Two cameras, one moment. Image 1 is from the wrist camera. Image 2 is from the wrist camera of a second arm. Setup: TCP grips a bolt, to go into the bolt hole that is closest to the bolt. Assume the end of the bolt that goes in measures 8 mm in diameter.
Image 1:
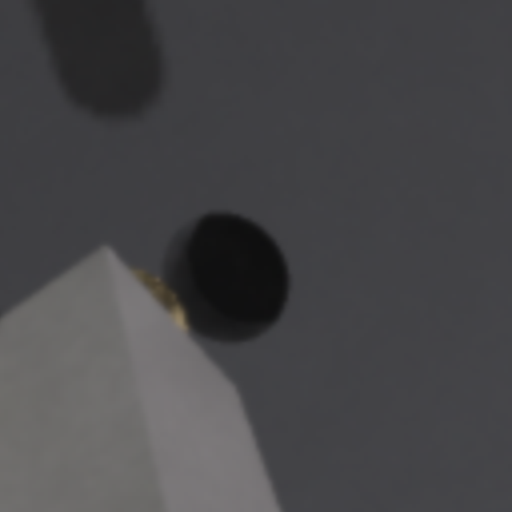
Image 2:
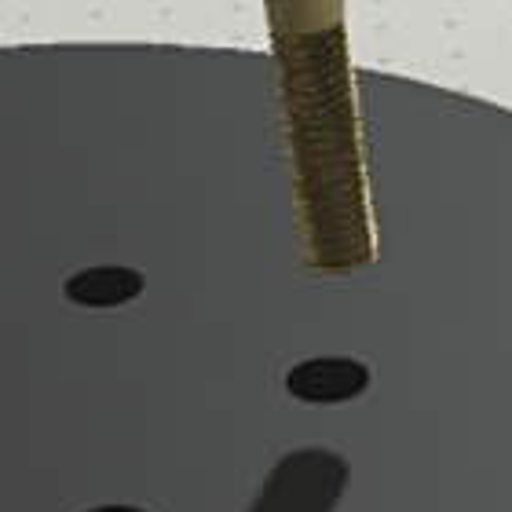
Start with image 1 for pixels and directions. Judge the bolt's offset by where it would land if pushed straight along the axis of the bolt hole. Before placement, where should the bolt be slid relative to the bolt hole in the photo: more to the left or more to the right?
It should be slid more to the right.
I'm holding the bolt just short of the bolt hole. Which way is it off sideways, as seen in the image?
Left.
